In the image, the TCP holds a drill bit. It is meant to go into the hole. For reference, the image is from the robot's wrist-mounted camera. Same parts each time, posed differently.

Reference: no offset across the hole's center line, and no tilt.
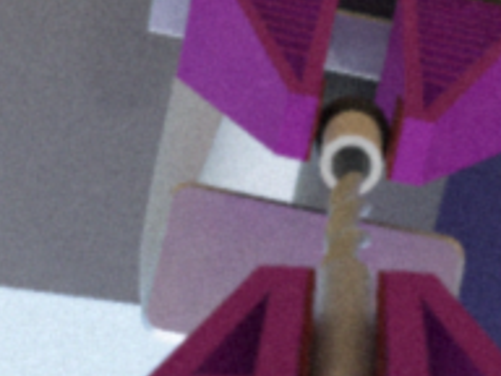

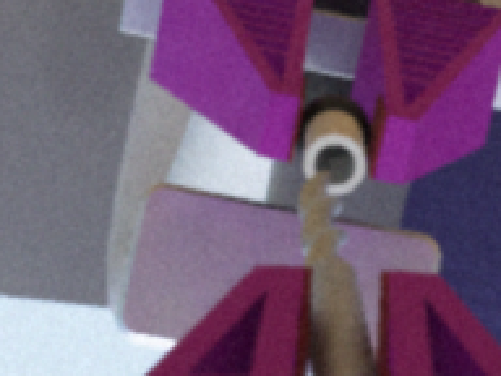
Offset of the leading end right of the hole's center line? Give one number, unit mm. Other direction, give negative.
-2.2
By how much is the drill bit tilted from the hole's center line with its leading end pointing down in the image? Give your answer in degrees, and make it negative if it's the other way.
0
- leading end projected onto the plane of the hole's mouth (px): (318, 166)
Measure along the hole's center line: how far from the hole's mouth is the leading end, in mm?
Can't tell exactly when looking along the axis: about 2 to 20 mm. A look from the side would help.

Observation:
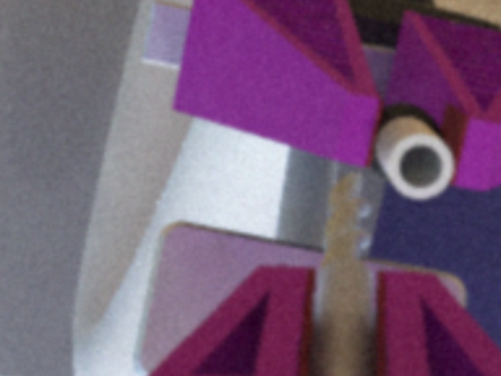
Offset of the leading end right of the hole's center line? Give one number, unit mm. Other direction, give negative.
-9.2
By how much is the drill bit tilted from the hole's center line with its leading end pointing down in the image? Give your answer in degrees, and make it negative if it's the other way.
-4
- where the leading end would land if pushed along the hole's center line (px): (347, 183)
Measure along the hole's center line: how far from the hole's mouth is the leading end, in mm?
Can't tell exactly when looking along the axis: about 0 to 11 mm. A look from the side would help.
